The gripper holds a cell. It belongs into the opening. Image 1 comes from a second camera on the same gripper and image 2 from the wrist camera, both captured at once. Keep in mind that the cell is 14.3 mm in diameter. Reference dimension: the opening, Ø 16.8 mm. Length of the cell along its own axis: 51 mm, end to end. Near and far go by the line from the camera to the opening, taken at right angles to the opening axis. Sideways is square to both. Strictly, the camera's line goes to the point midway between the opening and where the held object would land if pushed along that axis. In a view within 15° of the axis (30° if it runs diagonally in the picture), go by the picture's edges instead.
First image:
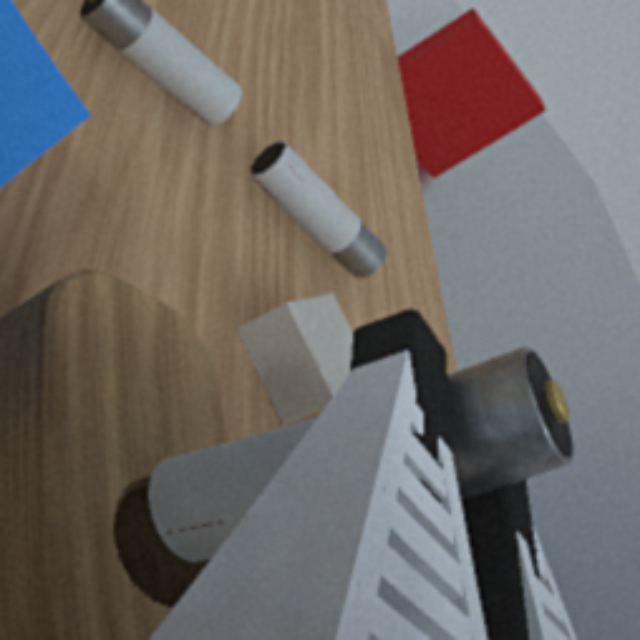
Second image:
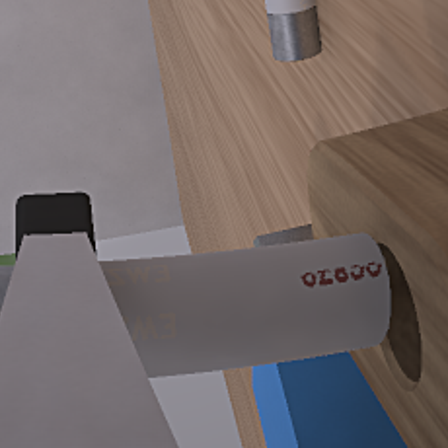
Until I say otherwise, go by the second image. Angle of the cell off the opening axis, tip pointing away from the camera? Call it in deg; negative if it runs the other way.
7
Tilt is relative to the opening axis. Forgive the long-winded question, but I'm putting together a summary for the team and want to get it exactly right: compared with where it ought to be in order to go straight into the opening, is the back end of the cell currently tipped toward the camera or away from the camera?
Toward
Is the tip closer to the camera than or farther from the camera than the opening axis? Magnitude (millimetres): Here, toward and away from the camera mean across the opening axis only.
Farther, 3 mm
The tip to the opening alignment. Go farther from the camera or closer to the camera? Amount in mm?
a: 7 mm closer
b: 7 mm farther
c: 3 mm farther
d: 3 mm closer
d
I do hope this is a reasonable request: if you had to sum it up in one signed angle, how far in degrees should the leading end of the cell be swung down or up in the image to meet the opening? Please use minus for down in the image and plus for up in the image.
+5°
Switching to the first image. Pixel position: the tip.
x=182, y=509
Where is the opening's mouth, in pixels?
x=170, y=544
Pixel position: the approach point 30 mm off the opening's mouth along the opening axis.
x=357, y=476
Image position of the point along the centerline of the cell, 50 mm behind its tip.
x=551, y=403
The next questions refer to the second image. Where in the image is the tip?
x=370, y=289
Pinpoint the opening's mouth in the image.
x=393, y=317
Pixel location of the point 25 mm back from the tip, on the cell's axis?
x=167, y=316
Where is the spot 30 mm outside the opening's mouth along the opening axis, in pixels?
x=140, y=374
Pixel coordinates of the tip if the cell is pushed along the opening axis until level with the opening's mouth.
x=378, y=286
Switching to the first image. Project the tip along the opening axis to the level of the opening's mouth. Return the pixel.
x=177, y=511
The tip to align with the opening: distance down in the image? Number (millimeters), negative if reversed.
4
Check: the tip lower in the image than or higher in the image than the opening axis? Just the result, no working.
Higher
